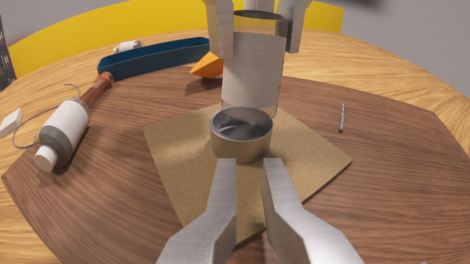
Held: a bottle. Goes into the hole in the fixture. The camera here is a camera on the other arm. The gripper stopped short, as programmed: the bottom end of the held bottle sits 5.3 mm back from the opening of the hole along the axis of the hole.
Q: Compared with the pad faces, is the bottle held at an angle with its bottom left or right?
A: Left
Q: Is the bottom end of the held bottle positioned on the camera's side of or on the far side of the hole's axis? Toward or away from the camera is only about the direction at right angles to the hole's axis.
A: Far side
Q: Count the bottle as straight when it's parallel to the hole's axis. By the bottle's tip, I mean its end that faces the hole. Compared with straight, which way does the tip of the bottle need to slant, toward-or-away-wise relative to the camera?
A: Away from the camera
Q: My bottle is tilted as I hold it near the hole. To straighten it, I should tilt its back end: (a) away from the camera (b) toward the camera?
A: b
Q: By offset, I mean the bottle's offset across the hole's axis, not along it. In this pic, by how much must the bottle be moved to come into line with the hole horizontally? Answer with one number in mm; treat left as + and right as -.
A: +5 mm
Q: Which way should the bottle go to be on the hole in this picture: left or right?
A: left
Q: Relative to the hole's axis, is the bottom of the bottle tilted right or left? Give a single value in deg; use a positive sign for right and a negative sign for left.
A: -3
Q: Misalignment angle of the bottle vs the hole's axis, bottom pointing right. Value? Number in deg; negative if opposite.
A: -3
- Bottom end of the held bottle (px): (248, 112)
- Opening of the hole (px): (241, 120)
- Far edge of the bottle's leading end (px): (248, 105)
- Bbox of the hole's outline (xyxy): [213, 106, 269, 138]
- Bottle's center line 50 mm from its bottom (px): (255, 38)
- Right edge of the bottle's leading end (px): (272, 115)
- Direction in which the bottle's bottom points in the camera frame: [-0.08, 0.90, 0.43]
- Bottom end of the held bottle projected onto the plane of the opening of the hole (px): (248, 119)
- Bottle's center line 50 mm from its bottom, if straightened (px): (251, 38)
